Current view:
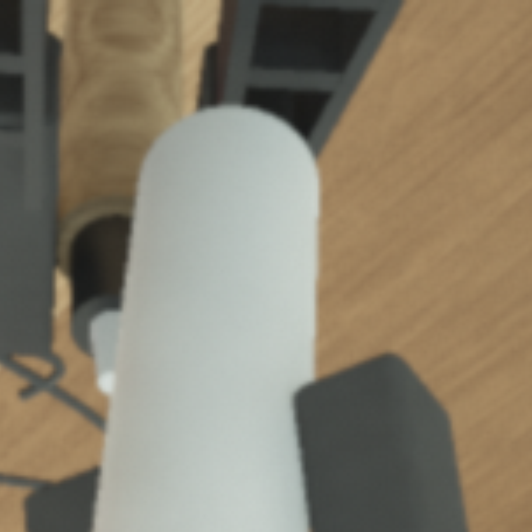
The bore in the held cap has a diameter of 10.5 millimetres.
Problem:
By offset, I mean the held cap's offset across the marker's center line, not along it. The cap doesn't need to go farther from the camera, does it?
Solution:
Yes, it does.

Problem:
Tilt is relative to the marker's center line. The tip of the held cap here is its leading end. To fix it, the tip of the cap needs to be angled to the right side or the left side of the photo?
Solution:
It needs to be angled to the left side.

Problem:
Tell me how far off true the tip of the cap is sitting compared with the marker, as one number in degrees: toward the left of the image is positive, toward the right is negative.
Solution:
-4°

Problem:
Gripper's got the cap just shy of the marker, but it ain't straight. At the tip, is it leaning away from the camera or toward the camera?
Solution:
Away

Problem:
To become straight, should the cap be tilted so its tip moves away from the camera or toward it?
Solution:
It should be tilted so its tip moves toward the camera.

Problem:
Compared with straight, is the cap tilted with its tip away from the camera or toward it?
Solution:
It's tilted with its tip away from the camera.

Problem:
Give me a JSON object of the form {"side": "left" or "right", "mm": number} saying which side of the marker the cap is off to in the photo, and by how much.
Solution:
{"side": "right", "mm": 9.1}

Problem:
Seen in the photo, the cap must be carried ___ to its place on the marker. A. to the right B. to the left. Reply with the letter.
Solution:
B

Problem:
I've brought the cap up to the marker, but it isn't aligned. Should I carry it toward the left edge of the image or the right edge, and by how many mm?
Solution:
The left edge, 9.1 mm
